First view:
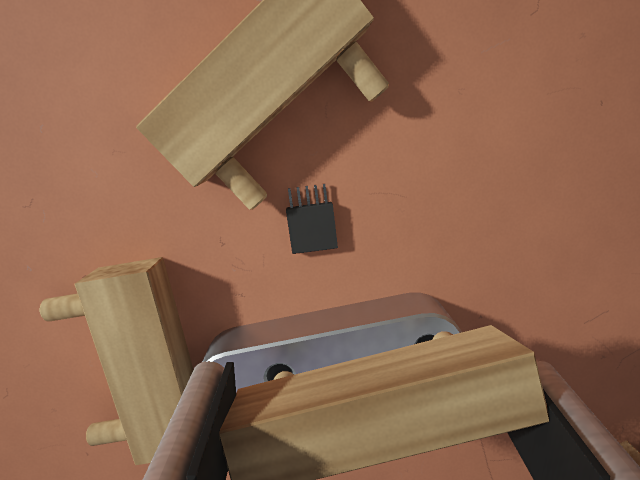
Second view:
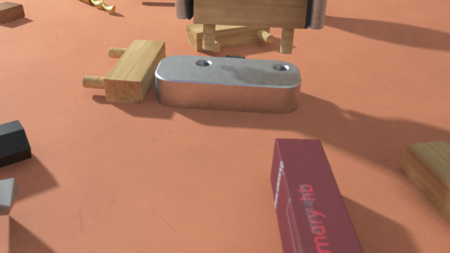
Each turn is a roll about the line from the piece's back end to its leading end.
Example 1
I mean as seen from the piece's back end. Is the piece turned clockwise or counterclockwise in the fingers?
counterclockwise
